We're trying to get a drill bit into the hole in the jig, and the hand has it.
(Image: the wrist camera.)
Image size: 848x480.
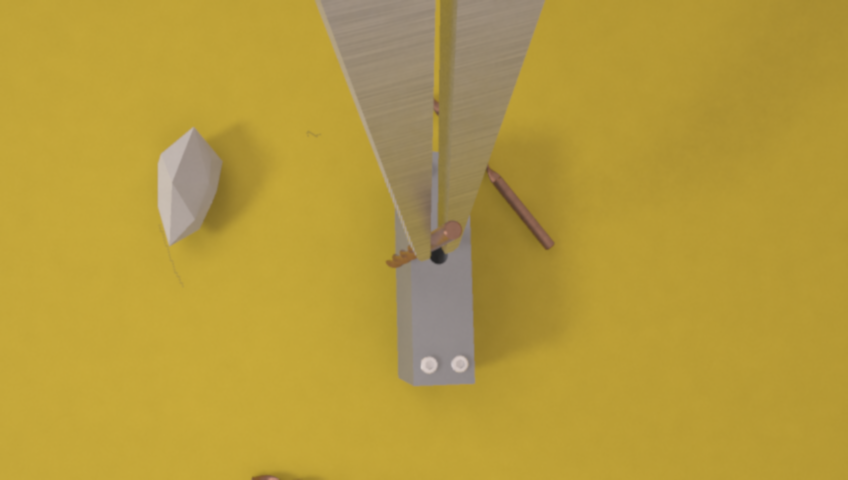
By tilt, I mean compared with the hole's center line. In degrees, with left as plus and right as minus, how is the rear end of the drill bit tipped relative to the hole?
-4°
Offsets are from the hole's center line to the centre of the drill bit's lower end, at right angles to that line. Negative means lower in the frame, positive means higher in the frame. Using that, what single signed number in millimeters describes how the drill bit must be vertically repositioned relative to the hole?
+2.4 mm
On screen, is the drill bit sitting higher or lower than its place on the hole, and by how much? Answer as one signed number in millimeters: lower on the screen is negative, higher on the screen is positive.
-2.4 mm
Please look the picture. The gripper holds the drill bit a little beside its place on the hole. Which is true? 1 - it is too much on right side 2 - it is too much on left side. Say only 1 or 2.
2
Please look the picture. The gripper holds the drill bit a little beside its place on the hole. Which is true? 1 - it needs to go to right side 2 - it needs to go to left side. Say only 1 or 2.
1
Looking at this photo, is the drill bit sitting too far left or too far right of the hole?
It's sitting too far left.
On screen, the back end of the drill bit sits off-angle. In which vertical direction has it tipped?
Up
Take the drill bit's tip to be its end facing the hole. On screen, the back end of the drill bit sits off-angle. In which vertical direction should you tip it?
Down
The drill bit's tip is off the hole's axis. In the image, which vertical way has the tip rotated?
Down
